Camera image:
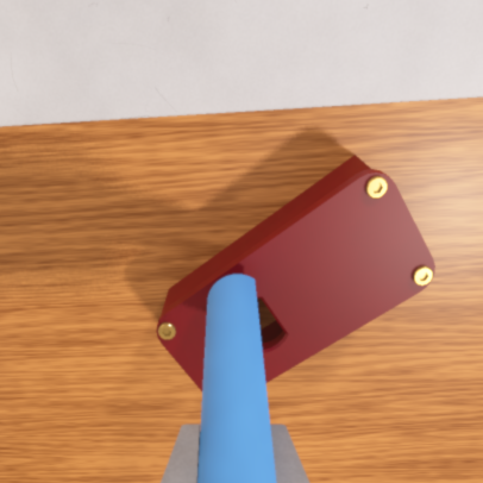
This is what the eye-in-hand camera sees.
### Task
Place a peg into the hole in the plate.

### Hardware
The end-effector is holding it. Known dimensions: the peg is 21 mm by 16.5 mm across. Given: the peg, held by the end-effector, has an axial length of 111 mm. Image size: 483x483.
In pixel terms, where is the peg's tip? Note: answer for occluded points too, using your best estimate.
(236, 301)
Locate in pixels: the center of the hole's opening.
(259, 325)
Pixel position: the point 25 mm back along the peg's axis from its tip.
(238, 335)
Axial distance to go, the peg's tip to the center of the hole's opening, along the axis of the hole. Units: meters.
0.0071 m
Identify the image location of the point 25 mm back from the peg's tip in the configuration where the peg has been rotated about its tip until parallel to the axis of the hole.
(236, 330)
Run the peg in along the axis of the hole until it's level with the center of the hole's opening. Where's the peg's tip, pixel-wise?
(237, 293)
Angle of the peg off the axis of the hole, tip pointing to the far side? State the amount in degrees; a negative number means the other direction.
-4.0
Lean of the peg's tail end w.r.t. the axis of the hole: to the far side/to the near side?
far side
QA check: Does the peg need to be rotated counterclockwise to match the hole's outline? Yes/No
Yes
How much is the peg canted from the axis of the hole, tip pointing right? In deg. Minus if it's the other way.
-1.0
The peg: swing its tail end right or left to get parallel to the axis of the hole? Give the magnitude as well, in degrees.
1.0° left
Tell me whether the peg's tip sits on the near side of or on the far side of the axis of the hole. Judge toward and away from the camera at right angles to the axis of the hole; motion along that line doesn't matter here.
near side
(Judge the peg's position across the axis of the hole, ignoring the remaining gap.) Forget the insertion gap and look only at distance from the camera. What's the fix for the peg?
Move it away from the camera.
